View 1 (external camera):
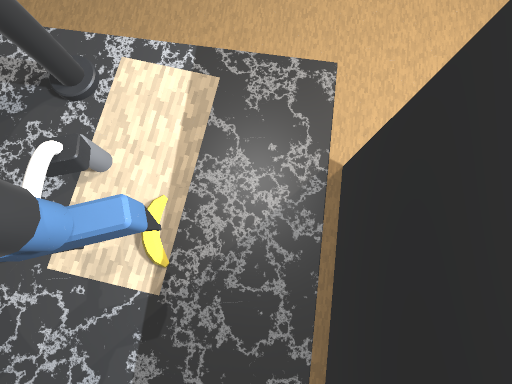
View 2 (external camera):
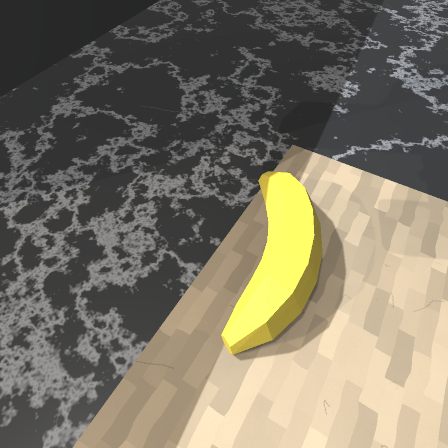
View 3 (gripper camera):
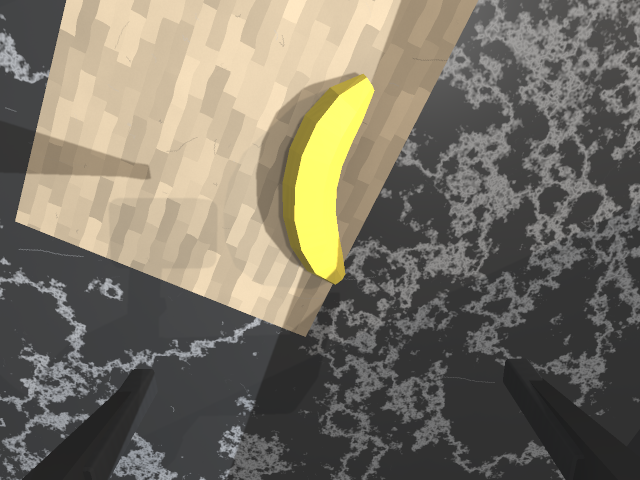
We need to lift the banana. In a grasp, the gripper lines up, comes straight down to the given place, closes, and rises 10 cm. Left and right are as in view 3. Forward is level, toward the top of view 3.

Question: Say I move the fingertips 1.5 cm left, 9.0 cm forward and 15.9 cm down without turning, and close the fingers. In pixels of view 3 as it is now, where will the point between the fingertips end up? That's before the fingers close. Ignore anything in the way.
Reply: [298, 61]

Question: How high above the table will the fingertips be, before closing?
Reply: 0.7 cm

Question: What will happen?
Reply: The fingers miss it, and close on air.

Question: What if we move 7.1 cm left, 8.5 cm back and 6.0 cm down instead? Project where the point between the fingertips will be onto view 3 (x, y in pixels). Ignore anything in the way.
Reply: [175, 447]

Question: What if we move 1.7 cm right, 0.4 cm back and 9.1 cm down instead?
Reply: [360, 262]
